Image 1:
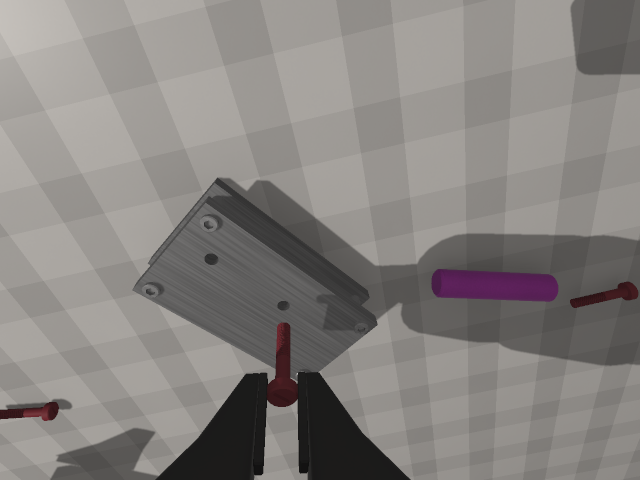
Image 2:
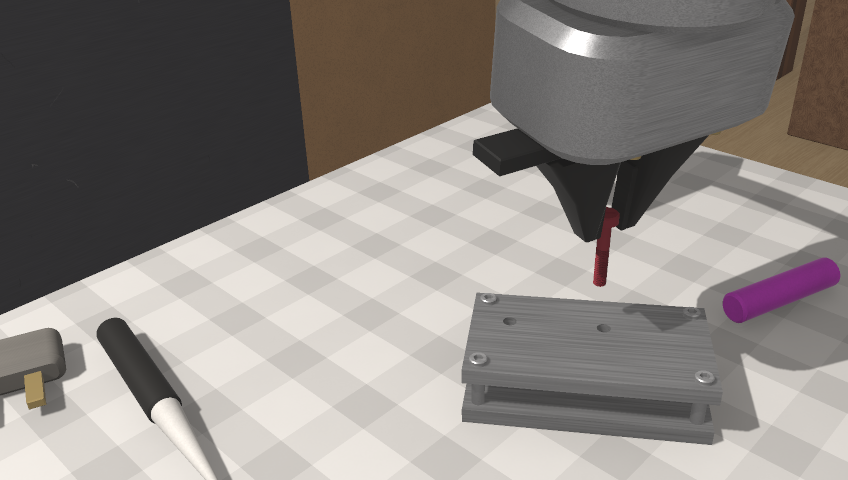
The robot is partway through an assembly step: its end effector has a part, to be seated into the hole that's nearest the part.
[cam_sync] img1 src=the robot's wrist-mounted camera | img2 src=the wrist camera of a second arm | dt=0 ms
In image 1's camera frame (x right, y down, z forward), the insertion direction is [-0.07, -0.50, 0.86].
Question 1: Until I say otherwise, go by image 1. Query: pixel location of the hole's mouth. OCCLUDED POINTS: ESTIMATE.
[283, 305]
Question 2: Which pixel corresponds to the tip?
[283, 326]
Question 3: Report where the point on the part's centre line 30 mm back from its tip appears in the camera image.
[282, 396]
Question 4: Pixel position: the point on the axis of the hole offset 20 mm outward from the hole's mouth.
[282, 340]
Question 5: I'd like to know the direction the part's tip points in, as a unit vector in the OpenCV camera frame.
[-0.07, -0.50, 0.86]
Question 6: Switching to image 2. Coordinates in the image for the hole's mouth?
[603, 328]
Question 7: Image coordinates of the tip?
[599, 283]
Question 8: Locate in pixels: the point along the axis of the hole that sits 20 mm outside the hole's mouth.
[608, 284]
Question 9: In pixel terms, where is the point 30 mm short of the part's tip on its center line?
[606, 213]
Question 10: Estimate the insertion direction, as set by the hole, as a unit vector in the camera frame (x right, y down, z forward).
[0.03, 0.86, 0.51]
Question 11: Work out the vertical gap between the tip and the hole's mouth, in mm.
17.8 mm
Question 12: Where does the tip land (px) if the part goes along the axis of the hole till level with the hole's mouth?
[595, 321]
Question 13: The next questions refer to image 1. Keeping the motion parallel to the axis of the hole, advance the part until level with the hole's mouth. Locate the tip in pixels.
[284, 296]
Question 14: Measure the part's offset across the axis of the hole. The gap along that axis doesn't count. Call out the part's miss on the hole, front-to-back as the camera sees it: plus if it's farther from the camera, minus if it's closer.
-4.9 mm
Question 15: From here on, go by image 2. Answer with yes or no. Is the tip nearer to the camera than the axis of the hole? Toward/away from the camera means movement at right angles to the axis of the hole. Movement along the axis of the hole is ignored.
no
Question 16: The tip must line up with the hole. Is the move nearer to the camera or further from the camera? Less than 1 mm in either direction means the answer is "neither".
nearer
